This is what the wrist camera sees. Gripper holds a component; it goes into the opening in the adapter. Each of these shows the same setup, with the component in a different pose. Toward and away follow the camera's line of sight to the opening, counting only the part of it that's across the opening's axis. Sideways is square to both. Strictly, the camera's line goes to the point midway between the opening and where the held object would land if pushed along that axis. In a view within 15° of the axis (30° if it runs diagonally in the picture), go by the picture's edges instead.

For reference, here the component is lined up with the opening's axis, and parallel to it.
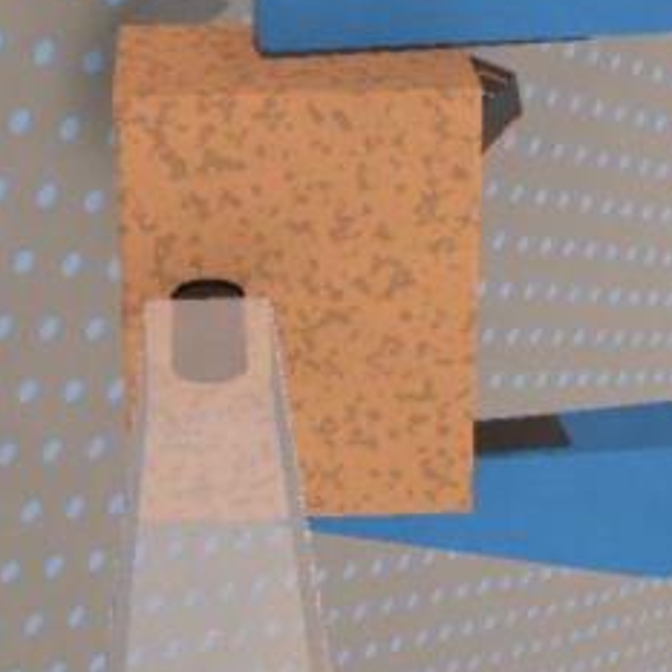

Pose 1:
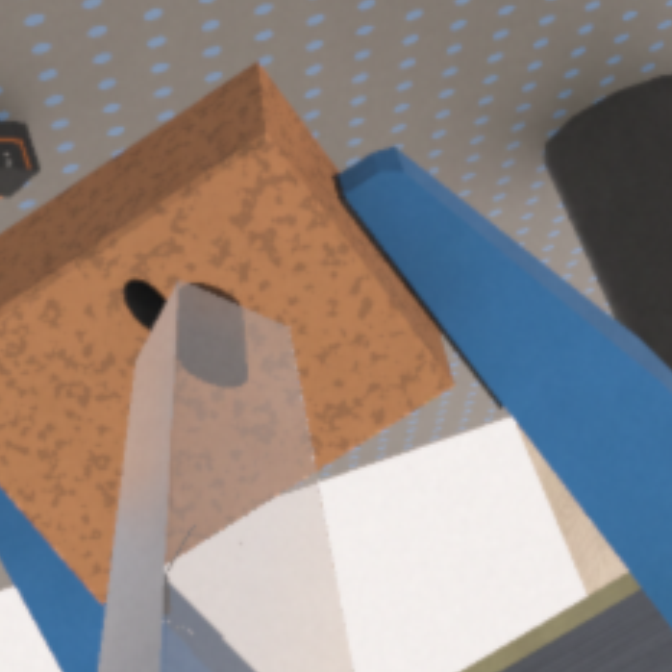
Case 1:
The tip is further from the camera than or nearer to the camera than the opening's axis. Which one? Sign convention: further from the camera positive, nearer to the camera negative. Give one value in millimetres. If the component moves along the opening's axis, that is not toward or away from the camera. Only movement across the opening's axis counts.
-4.0
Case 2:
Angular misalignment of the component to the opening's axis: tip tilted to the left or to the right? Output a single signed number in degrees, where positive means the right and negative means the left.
0
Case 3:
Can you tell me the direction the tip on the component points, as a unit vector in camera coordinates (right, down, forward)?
[-0.02, -0.32, 0.95]
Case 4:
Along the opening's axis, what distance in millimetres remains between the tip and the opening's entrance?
7.2 mm

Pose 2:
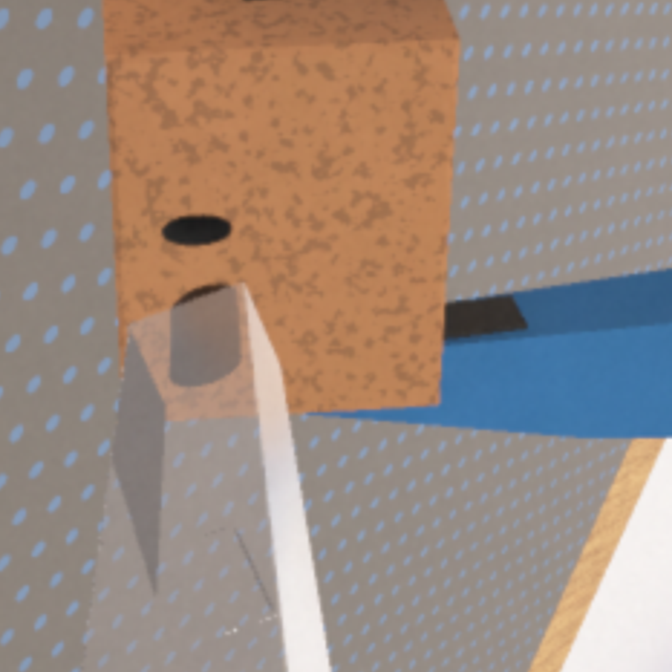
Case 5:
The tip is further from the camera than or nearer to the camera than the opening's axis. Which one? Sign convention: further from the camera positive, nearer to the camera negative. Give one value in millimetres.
0.0
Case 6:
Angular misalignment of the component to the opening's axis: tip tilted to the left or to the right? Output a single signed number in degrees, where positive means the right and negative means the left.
2
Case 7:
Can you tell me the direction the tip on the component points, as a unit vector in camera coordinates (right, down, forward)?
[-0.02, -0.32, 0.95]
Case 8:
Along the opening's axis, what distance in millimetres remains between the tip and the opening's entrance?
9.2 mm

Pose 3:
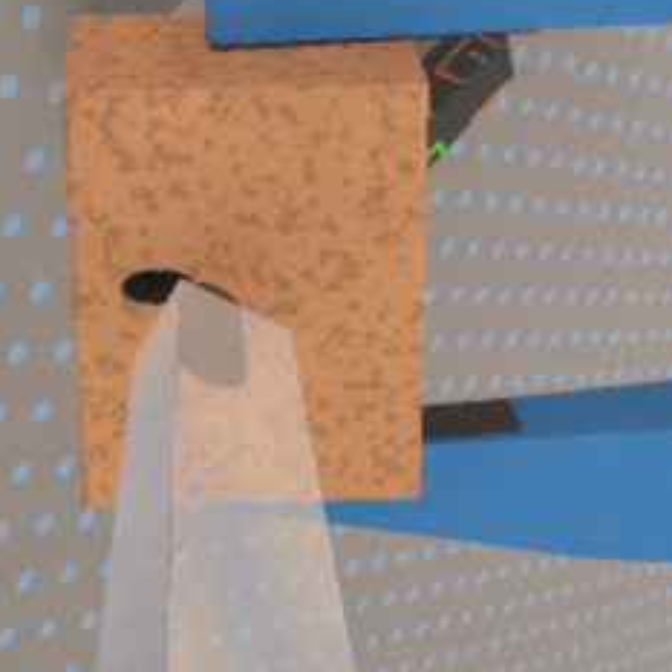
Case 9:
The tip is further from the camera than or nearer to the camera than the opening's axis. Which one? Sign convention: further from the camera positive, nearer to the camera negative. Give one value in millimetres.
-0.1
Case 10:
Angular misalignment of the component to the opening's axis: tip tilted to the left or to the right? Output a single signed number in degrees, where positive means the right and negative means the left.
0
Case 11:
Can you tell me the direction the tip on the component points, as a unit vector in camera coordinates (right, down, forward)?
[-0.02, -0.32, 0.95]
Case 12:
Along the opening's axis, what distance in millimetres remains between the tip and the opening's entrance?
2.5 mm

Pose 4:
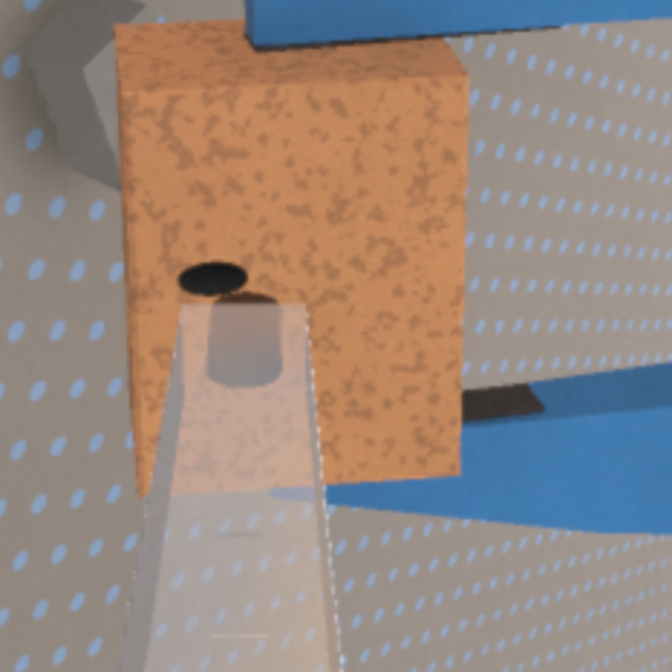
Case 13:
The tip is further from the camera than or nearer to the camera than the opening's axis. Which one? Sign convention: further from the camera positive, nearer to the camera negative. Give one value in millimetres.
-1.1
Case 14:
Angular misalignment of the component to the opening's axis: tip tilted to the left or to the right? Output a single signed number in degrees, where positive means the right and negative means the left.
6
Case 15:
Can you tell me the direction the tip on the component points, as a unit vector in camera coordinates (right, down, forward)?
[0.02, -0.31, 0.95]
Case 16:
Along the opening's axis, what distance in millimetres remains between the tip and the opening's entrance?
8.0 mm

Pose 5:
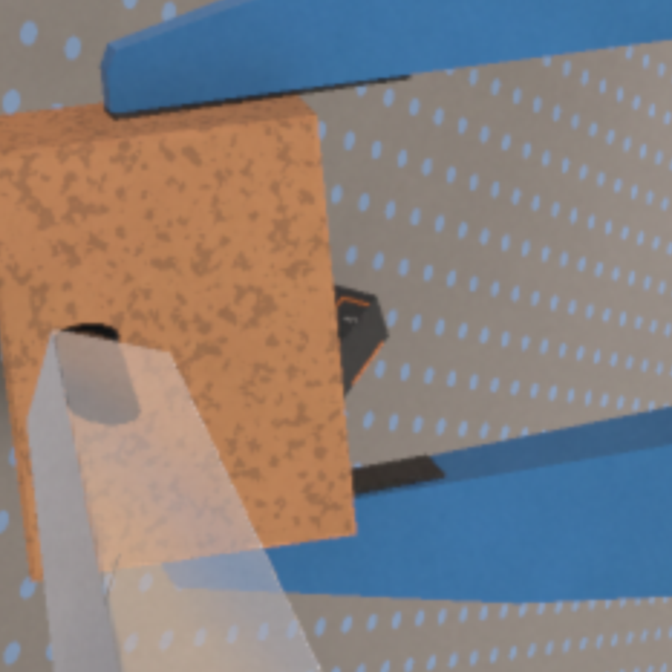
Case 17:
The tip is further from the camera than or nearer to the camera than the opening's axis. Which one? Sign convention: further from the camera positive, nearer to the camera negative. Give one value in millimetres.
-1.9
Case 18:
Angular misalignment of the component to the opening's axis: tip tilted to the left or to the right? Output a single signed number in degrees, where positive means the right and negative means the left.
-3
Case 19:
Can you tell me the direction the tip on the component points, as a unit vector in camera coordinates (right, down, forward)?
[-0.18, -0.25, 0.95]
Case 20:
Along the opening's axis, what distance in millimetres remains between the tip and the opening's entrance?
8.1 mm

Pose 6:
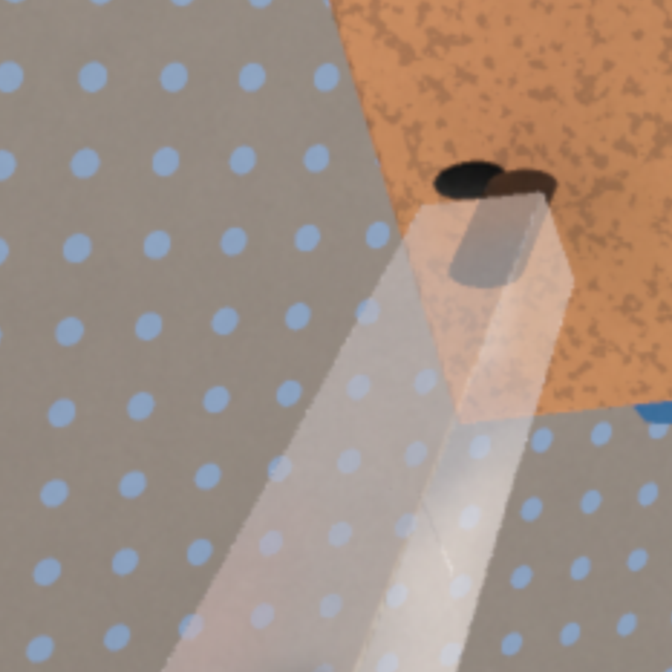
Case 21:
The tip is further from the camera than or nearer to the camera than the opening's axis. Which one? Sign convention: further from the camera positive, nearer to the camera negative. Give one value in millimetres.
-2.8
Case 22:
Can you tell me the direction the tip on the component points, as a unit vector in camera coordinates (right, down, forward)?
[0.36, -0.51, 0.78]
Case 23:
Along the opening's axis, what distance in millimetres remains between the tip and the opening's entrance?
2.5 mm

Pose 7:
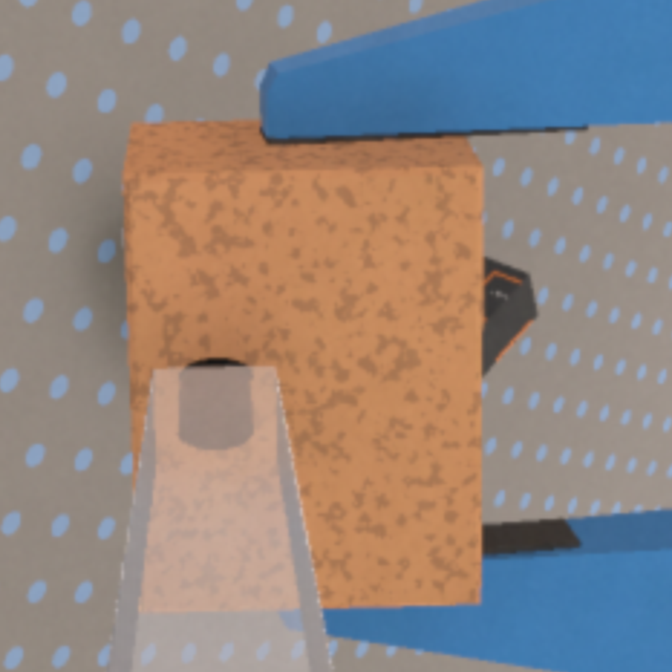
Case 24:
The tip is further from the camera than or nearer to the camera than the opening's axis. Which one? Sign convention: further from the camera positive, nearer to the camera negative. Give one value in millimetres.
0.0
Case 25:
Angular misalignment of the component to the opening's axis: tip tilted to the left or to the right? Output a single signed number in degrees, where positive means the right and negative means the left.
0
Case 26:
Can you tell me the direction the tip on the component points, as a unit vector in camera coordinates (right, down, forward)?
[-0.02, -0.20, 0.98]
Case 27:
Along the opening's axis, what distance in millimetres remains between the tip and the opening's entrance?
0.6 mm
